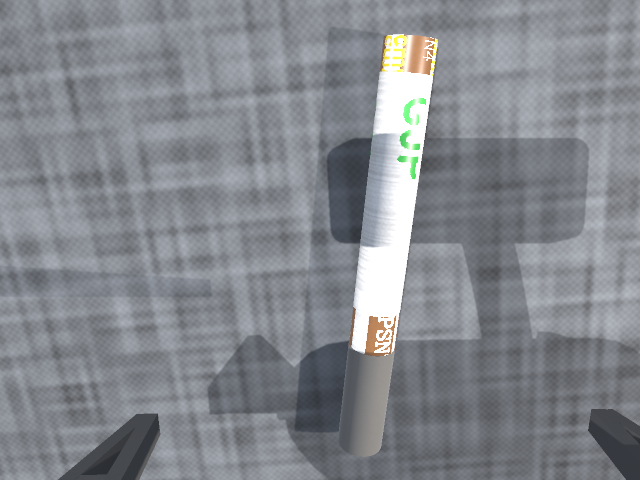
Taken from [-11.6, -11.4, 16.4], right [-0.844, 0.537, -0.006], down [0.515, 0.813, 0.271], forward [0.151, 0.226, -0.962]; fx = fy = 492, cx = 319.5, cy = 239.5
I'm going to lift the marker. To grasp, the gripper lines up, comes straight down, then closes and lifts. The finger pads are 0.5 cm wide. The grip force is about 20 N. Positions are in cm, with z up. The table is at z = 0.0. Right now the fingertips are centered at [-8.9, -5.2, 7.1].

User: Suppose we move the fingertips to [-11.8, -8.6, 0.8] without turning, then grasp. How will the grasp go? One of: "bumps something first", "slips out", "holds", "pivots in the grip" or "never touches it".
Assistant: holds

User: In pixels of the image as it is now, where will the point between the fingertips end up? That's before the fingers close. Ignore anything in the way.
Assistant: [376, 177]

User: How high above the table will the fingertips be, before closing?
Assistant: 0.8 cm
